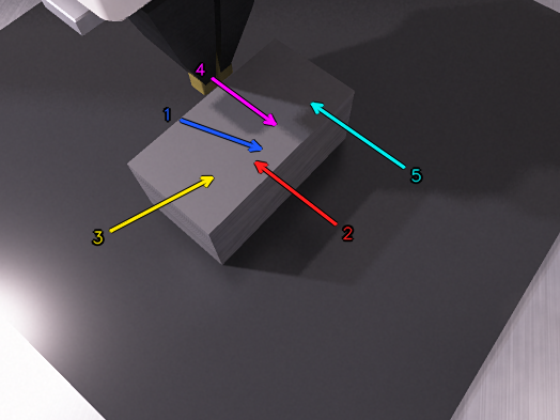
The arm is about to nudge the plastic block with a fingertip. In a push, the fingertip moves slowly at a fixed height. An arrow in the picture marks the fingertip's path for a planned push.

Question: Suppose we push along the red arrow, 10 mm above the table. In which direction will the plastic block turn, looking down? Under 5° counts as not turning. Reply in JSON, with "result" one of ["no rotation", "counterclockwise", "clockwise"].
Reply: {"result": "no rotation"}

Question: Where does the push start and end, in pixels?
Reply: From (335, 224) to (256, 163)
